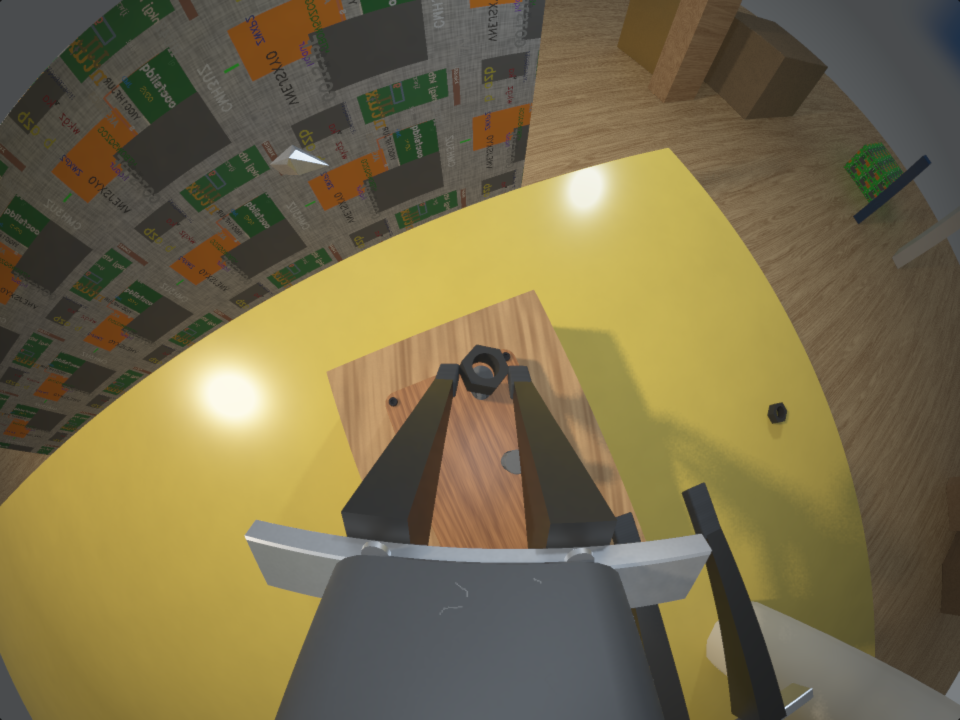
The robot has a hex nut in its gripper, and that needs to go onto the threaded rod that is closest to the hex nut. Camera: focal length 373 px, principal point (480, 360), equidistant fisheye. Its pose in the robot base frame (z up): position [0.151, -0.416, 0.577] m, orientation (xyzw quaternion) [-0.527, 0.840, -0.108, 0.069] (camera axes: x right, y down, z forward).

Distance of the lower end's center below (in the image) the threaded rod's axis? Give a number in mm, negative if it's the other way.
0.0
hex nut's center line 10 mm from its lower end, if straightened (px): (481, 369)
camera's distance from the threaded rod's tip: 17.8 cm
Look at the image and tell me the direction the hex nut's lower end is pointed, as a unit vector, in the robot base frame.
[-0.07, 0.27, -0.96]
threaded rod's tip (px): (481, 377)
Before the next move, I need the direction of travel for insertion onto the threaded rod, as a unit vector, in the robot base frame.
[0.00, 0.00, -1.00]
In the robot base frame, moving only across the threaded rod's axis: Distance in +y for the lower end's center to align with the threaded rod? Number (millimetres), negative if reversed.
0.0
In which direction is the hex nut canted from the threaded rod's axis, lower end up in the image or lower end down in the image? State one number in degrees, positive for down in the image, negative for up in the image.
11
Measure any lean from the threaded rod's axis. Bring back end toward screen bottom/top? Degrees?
Toward screen bottom, 11°
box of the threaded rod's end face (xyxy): [469, 365, 493, 388]
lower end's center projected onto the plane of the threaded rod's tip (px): (481, 377)
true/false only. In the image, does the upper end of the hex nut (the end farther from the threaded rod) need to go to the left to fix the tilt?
true
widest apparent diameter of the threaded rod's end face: 24 px
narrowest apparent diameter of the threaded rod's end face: 23 px
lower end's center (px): (481, 374)
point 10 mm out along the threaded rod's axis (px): (481, 372)
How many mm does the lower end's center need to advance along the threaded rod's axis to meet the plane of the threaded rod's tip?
Hard to tell when looking along the axis: roughly 0 to 14 mm. A side view would settle it.
